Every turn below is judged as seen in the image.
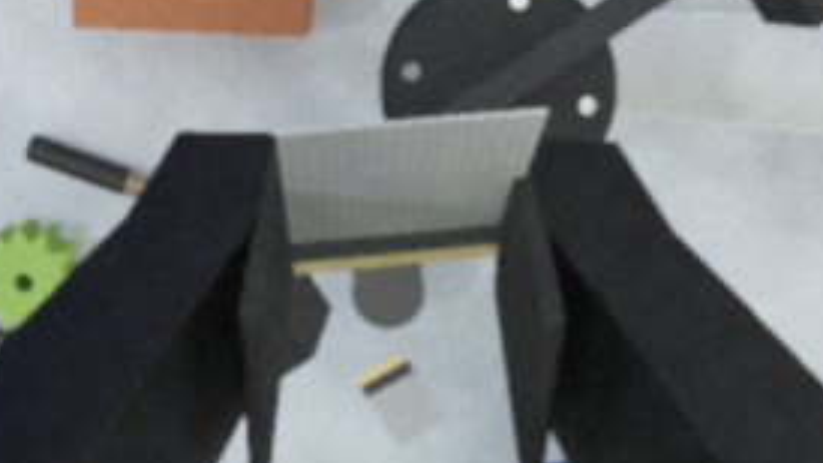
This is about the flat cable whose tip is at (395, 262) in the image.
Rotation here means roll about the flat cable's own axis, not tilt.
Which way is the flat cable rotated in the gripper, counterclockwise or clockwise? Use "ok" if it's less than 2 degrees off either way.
Counterclockwise

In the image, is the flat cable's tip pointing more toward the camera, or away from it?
Away
